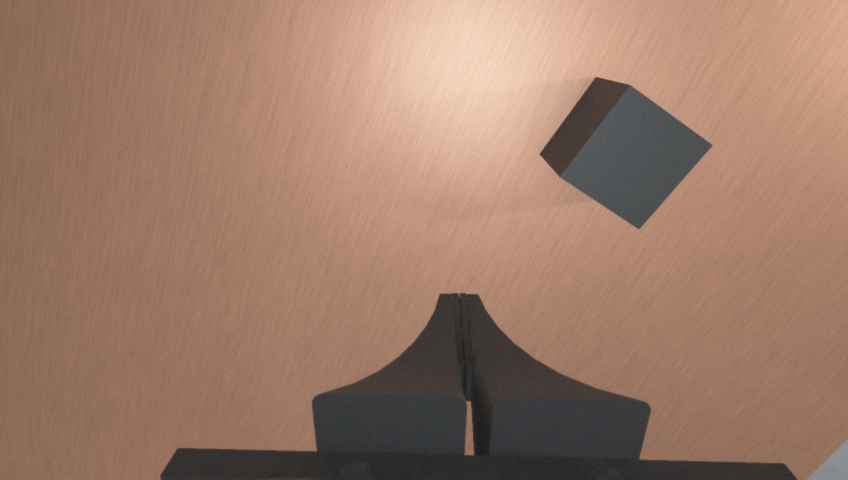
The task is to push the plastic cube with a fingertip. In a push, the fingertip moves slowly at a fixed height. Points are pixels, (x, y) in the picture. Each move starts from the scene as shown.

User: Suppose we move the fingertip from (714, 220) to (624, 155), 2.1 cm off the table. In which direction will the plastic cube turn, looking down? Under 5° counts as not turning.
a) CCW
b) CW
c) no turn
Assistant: c

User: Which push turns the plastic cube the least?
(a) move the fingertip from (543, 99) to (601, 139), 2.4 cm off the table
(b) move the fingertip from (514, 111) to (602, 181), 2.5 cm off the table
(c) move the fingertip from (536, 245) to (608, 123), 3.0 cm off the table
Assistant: (a)

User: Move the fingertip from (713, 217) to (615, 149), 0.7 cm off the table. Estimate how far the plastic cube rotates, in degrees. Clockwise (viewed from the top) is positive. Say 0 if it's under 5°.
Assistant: 0

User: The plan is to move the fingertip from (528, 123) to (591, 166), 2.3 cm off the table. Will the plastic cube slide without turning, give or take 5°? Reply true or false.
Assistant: false
